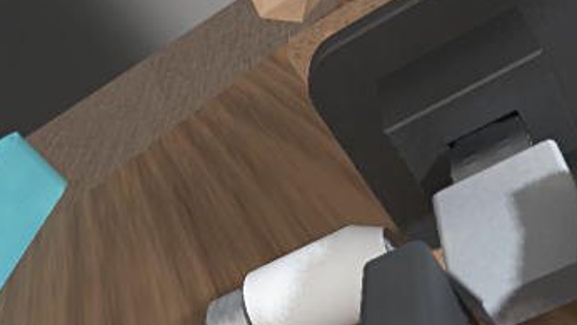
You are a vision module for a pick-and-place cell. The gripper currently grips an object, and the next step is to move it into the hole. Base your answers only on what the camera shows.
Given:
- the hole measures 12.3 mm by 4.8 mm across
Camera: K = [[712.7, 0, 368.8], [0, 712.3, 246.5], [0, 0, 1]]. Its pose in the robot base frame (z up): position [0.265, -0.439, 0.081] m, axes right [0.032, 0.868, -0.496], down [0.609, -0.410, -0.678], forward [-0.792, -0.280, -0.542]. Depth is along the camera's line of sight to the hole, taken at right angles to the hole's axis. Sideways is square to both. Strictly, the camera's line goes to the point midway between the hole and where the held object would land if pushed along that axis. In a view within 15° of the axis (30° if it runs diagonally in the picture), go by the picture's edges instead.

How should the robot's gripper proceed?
It's lined up and straight, so push it straight in.
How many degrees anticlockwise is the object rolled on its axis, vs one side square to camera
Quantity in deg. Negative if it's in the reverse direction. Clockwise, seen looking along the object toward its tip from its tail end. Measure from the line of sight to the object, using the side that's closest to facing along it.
8
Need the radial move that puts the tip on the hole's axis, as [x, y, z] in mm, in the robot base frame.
[0.0, 0.0, 0.1]
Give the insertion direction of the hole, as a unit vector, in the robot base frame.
[-1.00, 0.00, 0.00]
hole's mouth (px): (485, 139)
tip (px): (486, 144)
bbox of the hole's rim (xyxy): [442, 108, 529, 169]
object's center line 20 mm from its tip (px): (512, 221)
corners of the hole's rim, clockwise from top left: (442, 146), (516, 108), (529, 133), (455, 169)
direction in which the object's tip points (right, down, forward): [-0.03, -0.61, 0.79]
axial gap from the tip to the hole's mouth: 1.2 mm
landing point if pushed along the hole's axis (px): (485, 140)
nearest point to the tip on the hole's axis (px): (486, 143)
